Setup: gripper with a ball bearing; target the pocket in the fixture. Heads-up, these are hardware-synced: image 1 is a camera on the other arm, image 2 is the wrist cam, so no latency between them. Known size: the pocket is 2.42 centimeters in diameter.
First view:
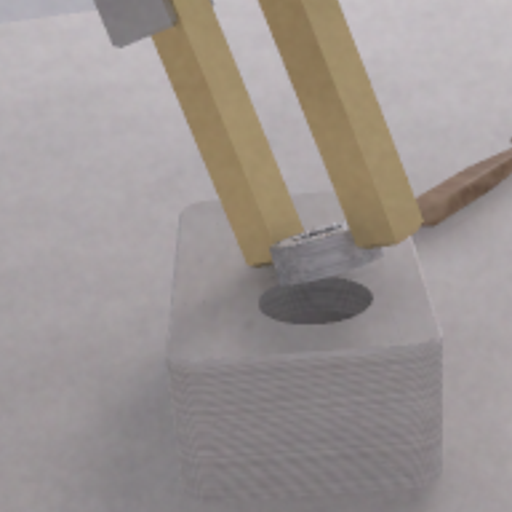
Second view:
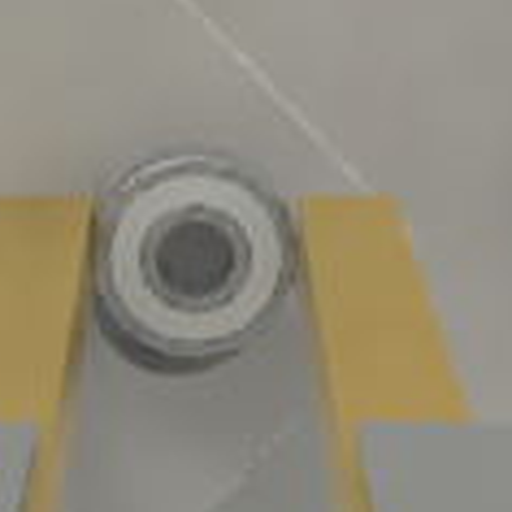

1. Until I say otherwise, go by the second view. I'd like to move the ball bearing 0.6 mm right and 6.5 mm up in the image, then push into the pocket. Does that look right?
No. That move goes the wrong way. Tilt the ball bearing's rear end 20.1 deg right and 2.4 deg down in the image, pivoting on its leading end. Move the ball bearing 0.6 mm right and 6.5 mm down in the image. Then push it straight in.
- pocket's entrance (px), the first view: [315, 300]
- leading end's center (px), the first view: [332, 268]
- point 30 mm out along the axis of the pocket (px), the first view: [307, 164]
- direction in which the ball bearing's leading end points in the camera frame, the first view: [0.28, 0.92, 0.26]
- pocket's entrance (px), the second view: [186, 281]
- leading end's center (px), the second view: [195, 241]
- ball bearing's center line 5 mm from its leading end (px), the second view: [195, 252]
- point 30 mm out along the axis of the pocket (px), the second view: [284, 367]
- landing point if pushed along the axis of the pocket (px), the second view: [181, 230]
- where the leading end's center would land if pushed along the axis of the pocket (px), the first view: [333, 288]
